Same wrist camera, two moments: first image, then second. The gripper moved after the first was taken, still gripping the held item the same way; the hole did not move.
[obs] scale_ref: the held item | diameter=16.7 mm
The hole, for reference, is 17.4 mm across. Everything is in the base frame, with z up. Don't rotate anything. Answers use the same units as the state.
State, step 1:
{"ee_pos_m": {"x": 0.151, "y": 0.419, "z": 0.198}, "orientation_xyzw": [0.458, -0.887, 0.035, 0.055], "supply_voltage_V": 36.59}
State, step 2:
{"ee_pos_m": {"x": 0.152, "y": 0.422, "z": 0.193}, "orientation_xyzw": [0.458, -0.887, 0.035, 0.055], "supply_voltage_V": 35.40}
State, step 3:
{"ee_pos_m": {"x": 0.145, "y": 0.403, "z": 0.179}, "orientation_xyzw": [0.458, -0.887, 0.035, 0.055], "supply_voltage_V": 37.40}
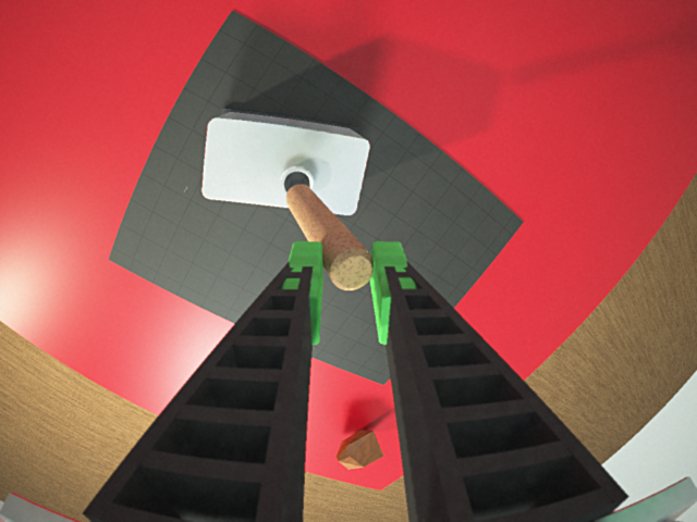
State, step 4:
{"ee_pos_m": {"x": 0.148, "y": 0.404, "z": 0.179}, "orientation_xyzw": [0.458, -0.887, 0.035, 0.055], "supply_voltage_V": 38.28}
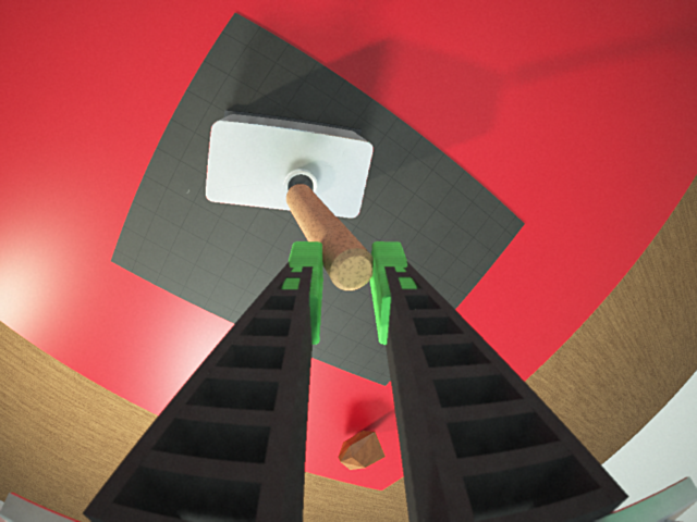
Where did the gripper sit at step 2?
{"x": 0.152, "y": 0.422, "z": 0.193}

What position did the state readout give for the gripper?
{"x": 0.148, "y": 0.404, "z": 0.179}
